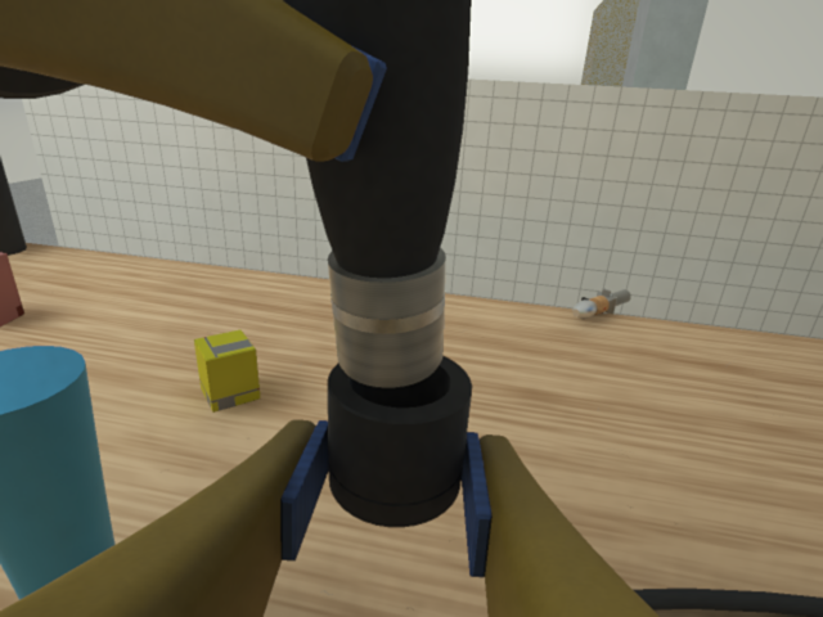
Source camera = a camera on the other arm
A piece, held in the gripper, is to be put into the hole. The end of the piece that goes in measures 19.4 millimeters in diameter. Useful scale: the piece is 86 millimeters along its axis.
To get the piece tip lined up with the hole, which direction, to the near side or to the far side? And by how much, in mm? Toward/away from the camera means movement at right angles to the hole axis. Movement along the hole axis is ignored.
3 mm to the far side

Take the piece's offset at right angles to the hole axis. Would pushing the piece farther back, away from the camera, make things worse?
No

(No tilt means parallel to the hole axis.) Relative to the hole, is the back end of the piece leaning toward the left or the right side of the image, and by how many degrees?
Toward the left side, 4 degrees

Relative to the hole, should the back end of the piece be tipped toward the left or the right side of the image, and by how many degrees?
Toward the right side, 4 degrees

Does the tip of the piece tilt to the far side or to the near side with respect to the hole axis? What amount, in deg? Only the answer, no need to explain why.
6° to the far side

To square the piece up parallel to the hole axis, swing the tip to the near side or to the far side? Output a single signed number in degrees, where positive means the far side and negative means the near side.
-6
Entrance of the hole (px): (400, 378)
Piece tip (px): (390, 355)
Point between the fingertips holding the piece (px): (406, 119)
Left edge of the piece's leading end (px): (340, 356)
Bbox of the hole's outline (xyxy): [349, 354, 450, 408]
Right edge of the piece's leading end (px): (440, 355)
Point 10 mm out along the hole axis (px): (402, 332)
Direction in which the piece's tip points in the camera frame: [0.01, 0.87, 0.49]
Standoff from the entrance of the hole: 6 mm
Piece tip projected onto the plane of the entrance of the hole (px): (389, 385)
